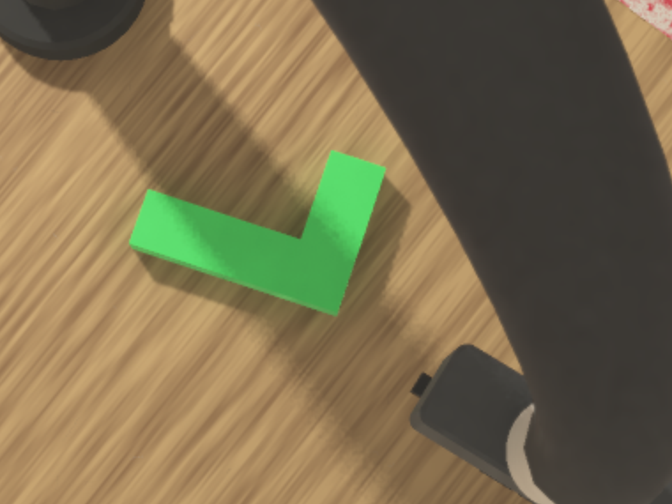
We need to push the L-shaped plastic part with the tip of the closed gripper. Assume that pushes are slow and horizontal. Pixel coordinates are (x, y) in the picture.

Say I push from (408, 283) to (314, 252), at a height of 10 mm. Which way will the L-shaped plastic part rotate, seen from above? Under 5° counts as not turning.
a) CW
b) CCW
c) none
c
